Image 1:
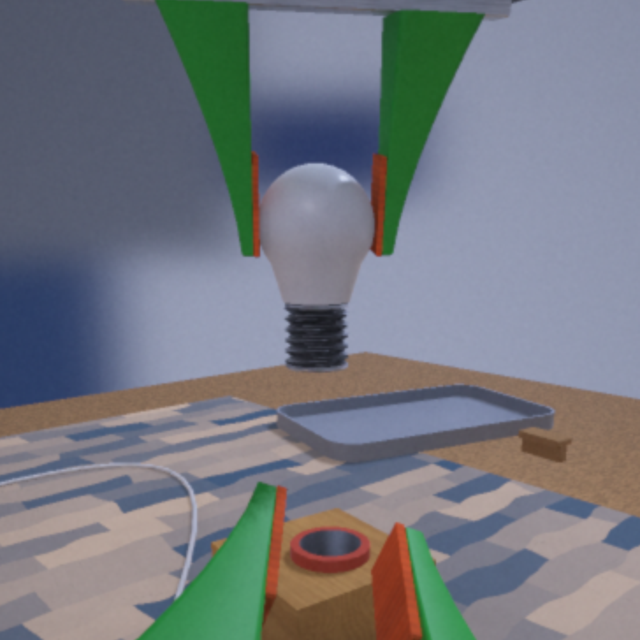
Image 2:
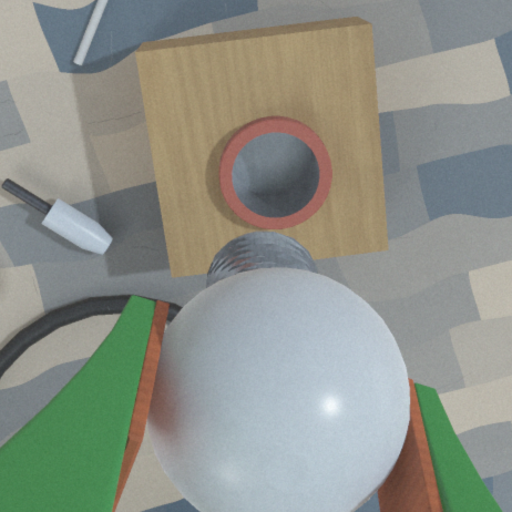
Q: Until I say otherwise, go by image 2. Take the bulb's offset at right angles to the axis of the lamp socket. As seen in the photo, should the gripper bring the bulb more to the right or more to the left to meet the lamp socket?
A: It should bring it more to the right.
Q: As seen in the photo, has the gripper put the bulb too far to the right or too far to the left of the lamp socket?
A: It has put it too far to the left.
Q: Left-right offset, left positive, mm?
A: 8.9 mm
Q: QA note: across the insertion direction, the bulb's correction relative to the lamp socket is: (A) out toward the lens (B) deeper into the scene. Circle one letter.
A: A
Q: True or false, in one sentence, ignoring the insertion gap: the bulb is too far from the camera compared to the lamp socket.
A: True, it is too far from the camera.
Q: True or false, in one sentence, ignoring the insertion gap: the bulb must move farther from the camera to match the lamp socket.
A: False, it must not move farther from the camera.
